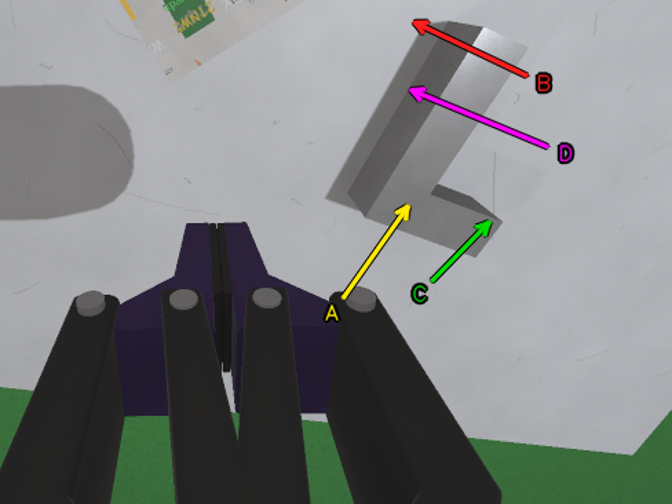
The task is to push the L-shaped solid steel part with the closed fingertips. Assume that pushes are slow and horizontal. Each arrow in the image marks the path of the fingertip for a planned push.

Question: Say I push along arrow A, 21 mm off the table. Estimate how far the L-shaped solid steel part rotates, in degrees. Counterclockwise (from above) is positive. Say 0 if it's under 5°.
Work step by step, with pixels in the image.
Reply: The push goes from (343, 297) to (407, 206).
In the image, it goes mostly up.
The center of mass is at (430, 157). Projected to the push's height, it's at (437, 162).
The push's line passes through the center of mass.
Pushing up, through the center of mass, slides it with almost no turn.
Answer: 0
